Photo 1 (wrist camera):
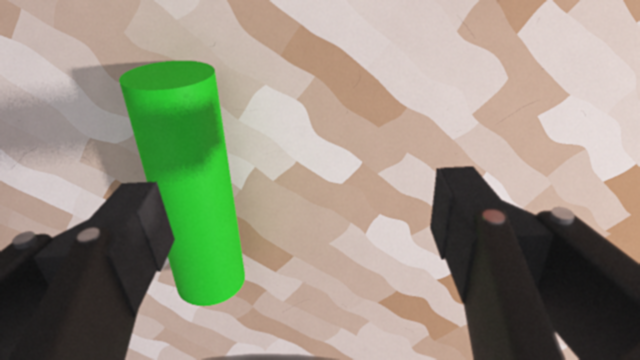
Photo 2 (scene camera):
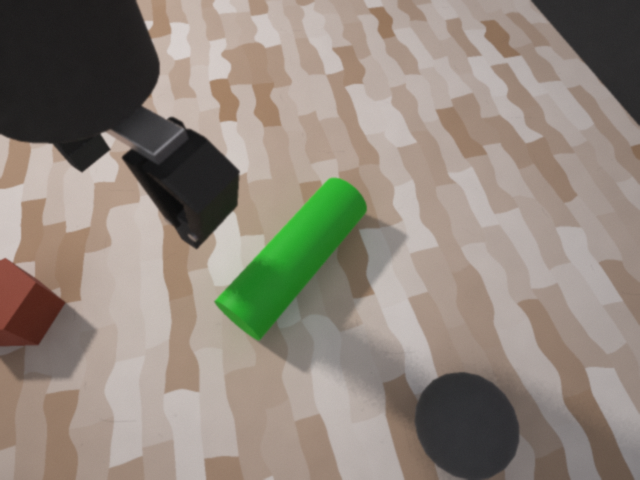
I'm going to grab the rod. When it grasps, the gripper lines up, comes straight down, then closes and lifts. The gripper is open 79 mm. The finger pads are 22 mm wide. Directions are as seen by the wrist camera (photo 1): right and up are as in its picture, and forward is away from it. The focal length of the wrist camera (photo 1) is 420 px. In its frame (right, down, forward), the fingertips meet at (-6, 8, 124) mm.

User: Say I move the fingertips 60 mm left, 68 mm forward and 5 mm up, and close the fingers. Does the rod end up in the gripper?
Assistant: No

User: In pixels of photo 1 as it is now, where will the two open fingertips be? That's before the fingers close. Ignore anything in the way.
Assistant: (90, 189) and (260, 180)

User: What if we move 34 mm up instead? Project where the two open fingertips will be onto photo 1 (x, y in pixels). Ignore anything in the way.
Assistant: (166, 96) and (432, 82)
